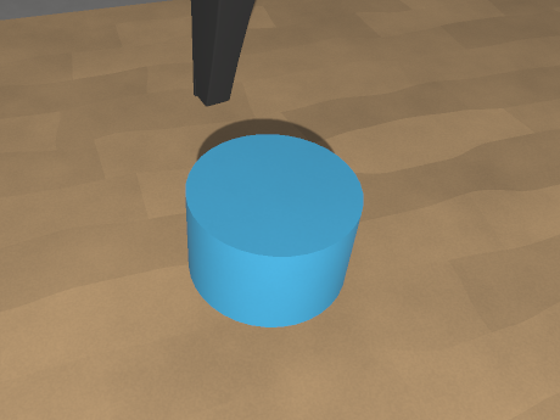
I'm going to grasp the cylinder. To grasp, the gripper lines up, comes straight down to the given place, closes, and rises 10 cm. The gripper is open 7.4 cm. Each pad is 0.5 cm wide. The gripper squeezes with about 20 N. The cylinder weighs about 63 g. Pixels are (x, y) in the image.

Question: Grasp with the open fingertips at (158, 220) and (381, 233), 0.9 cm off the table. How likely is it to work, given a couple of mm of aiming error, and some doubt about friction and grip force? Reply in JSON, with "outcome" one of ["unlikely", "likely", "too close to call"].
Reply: {"outcome": "likely"}
